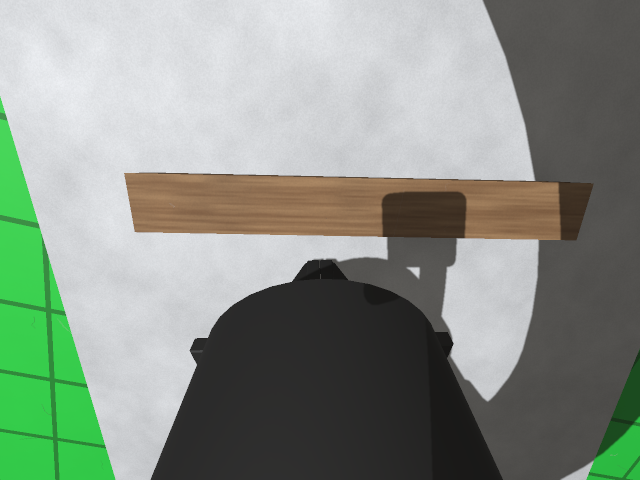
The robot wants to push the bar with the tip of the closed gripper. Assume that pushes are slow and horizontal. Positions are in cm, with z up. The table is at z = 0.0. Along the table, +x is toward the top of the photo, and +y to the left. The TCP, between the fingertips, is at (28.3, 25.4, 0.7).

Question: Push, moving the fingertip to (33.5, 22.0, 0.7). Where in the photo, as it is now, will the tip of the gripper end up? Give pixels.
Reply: (387, 170)

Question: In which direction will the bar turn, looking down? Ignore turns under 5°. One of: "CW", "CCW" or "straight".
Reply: straight

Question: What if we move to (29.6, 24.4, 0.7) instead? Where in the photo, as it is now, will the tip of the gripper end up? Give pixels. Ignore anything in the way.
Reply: (338, 242)

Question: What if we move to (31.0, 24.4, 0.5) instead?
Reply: (339, 218)

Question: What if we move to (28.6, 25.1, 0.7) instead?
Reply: (325, 260)

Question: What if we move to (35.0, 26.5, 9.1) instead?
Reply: (261, 77)

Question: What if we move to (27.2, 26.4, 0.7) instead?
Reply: (303, 284)
